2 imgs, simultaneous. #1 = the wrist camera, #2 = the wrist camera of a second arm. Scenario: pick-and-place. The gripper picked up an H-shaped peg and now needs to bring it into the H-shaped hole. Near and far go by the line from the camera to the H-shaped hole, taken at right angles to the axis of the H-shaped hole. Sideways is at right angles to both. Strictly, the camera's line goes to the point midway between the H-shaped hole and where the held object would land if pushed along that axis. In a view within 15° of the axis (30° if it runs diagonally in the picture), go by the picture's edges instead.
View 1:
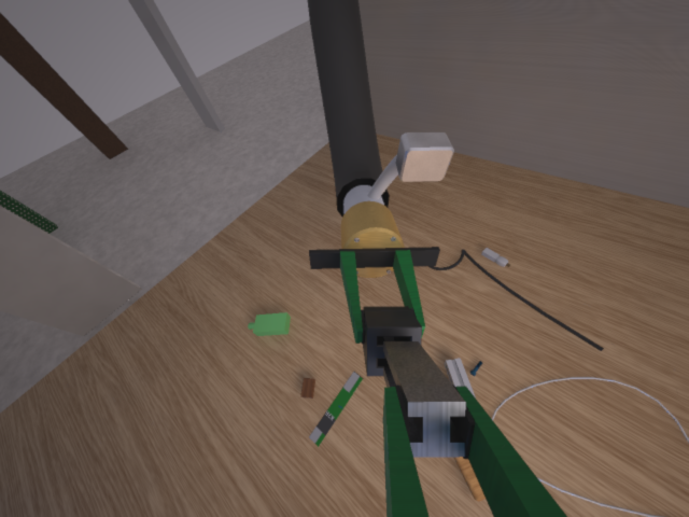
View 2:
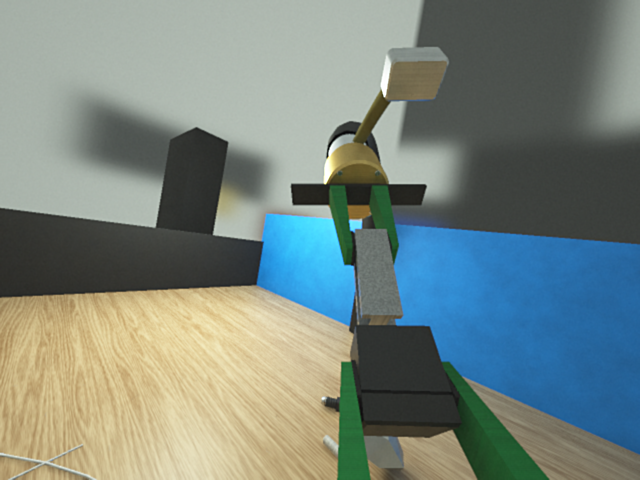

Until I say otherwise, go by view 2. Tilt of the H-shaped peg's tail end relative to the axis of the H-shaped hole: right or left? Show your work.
Leading end at (379, 321)
50 mm back along its center line: (369, 246)
If it were straight, that would be at (367, 253)
The difference has a component of 2.6 px right
At about 1.5 px/mm, that's 2.6 / 1.5 = 1.7 mm
Its tail end leans asin(1.7 / 50) = 2° that way, so its leading end points left
=> right

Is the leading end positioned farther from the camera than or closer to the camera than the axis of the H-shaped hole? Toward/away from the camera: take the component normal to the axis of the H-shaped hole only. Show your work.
View 2: leading end at (379, 321), H-shaped hole at (385, 340)
View 1: leading end at (400, 358), H-shaped hole at (394, 352)
Let g be the gap along the axis, d the offset away from view 2's camera, and s the offset to the right in view 2
s ≈ -1.7 mm
In view 2 it looks 9.1 mm out along the axis: 0.93 g - 0.37 d = 9.1
In view 1 it looks 4.3 mm out along the axis: 0.54 g + 0.7 d - 0.47 s = 4.3
Solving: g = 9.0 mm, d = -1.9 mm
=> closer

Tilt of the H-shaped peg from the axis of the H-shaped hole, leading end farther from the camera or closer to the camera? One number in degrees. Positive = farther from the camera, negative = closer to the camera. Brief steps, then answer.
Leading end at (379, 321)
50 mm back along its center line: (369, 246)
If it were straight, that would be at (367, 253)
The difference has a component of 6.6 px closer to the camera
At about 1.0 px/mm, that's 6.6 / 1.0 = 6.6 mm
Its tail end leans asin(6.6 / 50) = 8° that way, so its leading end points farther from the camera
=> 8
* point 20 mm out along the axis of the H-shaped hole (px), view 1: (401, 372)
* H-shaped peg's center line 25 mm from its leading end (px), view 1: (412, 381)
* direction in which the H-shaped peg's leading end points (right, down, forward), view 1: [0.00, -0.05, 1.00]
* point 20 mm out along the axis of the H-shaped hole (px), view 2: (379, 304)
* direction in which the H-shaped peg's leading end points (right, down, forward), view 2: [-0.02, 0.79, -0.61]
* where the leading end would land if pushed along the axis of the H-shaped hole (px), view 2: (381, 338)
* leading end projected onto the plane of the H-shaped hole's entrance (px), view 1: (397, 350)
